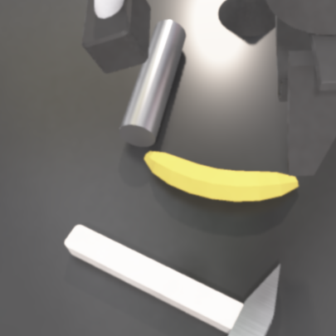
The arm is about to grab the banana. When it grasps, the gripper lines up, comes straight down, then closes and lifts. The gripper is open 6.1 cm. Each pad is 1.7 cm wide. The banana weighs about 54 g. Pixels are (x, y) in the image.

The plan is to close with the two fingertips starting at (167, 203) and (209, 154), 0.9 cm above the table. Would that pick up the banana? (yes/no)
yes
